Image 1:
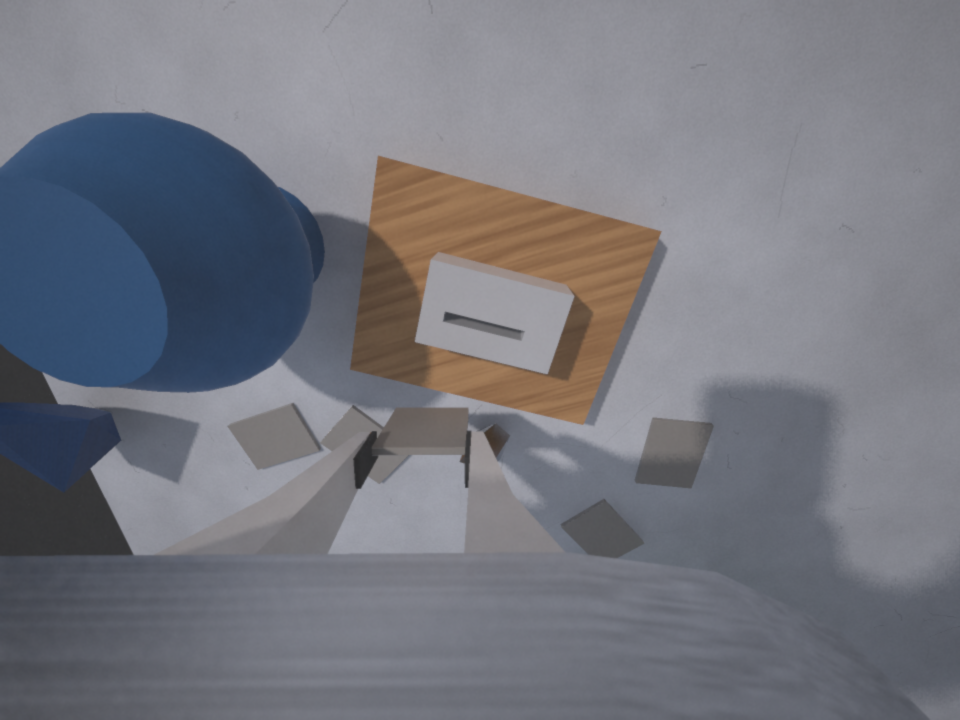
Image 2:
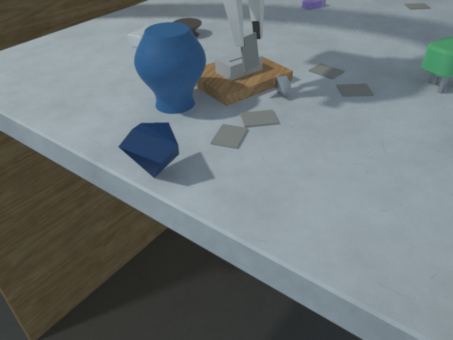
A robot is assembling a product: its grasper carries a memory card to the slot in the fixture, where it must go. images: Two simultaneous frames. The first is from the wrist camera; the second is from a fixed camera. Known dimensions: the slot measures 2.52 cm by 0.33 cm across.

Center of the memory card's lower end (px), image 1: [432, 410]
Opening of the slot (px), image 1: [483, 326]
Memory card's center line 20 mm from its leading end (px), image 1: [424, 433]
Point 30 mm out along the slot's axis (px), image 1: [479, 365]
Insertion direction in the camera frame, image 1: [0.04, -0.39, 0.92]
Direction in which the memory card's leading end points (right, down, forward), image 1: [0.00, -0.21, 0.98]
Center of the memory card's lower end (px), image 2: [251, 68]
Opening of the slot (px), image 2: [239, 58]
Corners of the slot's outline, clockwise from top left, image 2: [228, 61], [247, 54], [249, 55], [230, 62]
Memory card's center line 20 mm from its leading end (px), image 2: [249, 48]
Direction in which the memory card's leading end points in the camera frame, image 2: [0.14, 0.87, 0.48]
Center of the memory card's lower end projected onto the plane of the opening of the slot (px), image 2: [251, 70]
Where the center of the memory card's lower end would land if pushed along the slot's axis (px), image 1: [433, 406]
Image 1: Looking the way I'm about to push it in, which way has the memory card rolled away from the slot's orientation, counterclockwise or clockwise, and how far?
Counterclockwise, 14.3°.
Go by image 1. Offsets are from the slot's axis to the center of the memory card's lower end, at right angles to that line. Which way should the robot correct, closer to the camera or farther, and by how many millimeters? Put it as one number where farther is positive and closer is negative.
-31.6 mm
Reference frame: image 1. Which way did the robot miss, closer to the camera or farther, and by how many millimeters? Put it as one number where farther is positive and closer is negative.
+31.6 mm
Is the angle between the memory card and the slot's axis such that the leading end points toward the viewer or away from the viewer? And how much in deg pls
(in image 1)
11.2° away
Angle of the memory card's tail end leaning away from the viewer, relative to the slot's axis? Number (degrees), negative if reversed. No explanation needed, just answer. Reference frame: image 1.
-11.2
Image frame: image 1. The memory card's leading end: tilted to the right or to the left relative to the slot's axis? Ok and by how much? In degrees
0.1° left
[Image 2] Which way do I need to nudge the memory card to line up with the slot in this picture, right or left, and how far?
Left, 12.7 mm
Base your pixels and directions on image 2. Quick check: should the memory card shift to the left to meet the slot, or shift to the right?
It should shift to the left.
